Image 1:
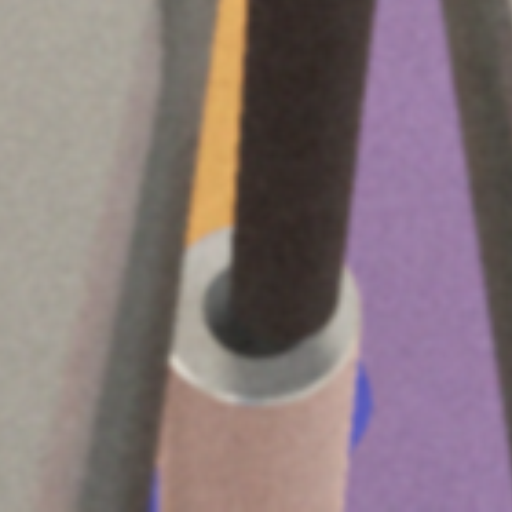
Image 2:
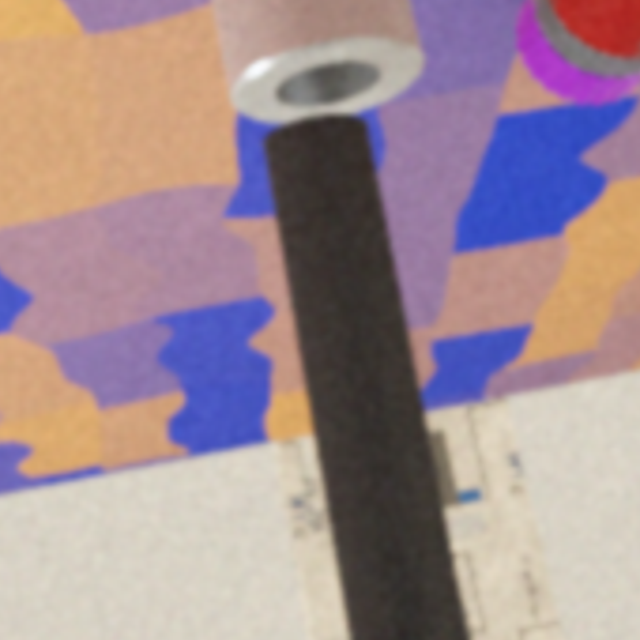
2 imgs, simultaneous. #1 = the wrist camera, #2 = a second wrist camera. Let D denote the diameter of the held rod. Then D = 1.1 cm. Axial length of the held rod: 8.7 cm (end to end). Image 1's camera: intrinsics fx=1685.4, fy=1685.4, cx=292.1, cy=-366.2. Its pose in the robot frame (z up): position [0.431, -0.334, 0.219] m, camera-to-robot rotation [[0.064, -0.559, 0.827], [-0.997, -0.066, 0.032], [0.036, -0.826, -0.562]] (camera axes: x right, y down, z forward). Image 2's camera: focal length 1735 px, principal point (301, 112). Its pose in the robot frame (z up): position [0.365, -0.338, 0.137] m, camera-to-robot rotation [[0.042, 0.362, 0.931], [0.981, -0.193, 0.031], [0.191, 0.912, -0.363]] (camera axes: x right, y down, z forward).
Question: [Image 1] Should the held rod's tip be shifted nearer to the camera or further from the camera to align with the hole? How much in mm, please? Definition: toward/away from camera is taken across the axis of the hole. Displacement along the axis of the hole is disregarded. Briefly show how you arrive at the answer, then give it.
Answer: Image 1: tip at (284, 291), hole at (258, 307)
Image 2: tip at (315, 134), hole at (328, 84)
Let g be the gap along the axis, d the offset away from image 1's camera, and s the offset to the right in image 1
s ≈ 2.4 mm
In image 1 it looks 1.5 mm out along the axis: 0.56 g + 0.83 d - 0.01 s = 1.5
In image 2 it looks 4.7 mm out along the axis: 0.93 g + 0.37 d - 0.01 s = 4.7
Solving: g = 5.9 mm, d = -2.2 mm
Final answer: 2.2 mm further
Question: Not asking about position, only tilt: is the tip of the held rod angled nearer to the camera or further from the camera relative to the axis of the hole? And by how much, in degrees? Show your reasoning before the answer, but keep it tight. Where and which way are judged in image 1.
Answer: If it were straight, the held rod would be seen about 35° from end-on
It's seen about 35° from end-on
Its rear end leans 35 - 35 = 0°
Final answer: 0°
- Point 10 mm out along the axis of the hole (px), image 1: (261, 244)
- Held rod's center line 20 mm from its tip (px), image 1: (296, 156)
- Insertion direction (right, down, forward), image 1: [-0.04, 0.83, 0.56]
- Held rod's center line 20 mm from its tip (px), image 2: (350, 323)
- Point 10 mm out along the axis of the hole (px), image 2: (347, 173)
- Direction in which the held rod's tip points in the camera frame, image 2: [-0.17, -0.92, 0.36]
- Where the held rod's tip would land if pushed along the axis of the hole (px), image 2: (304, 81)
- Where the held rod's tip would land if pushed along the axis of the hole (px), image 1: (282, 327)
